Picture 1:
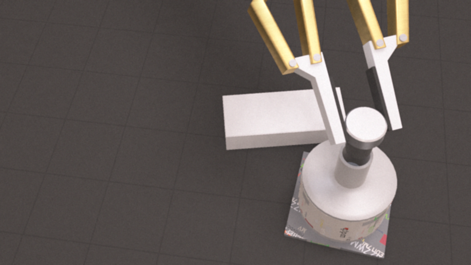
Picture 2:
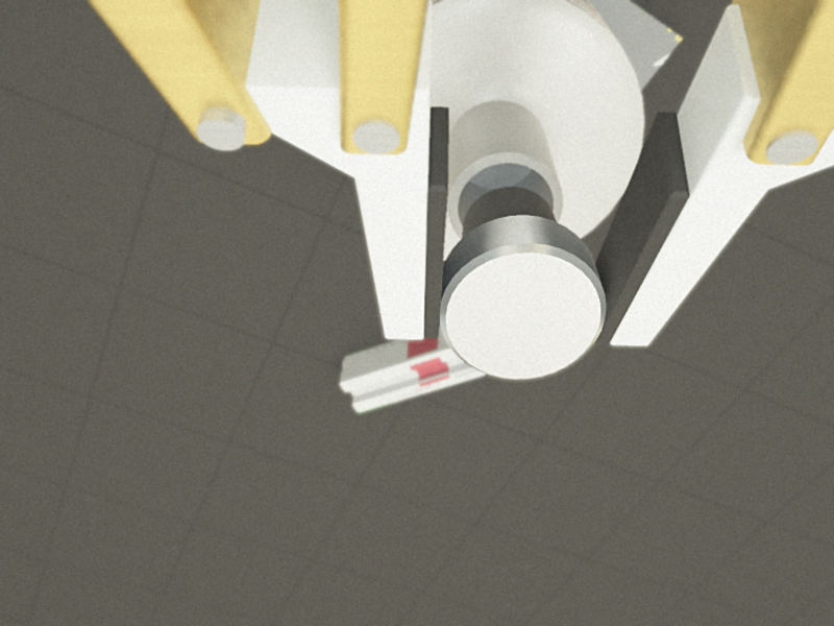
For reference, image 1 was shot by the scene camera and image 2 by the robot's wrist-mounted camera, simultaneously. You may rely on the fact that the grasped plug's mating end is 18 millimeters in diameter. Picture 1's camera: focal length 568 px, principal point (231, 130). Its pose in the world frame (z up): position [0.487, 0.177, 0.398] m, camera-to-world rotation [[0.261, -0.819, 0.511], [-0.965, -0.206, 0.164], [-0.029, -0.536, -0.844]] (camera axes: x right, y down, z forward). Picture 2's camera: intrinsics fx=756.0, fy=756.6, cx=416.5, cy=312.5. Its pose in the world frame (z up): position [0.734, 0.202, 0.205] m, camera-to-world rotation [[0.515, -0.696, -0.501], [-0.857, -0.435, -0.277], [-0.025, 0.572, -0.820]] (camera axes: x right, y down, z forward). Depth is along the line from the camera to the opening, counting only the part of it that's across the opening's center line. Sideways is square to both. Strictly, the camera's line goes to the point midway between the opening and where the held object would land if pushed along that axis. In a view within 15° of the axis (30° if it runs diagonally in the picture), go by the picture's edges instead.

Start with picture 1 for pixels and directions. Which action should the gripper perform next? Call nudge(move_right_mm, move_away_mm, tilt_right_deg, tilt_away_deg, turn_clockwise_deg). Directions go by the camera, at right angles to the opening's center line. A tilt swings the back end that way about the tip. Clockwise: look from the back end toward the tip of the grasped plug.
nudge(0.0, 0.0, 0, 0, 0)
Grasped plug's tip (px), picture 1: (358, 147)
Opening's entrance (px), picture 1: (356, 154)
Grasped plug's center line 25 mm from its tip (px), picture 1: (365, 126)
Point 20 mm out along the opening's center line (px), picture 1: (361, 137)
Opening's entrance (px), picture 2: (505, 207)
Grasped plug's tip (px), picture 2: (508, 229)
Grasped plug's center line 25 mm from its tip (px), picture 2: (520, 307)
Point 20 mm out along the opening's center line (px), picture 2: (513, 261)
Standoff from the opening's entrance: 8.6 mm
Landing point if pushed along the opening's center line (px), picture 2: (505, 207)
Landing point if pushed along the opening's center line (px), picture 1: (356, 154)
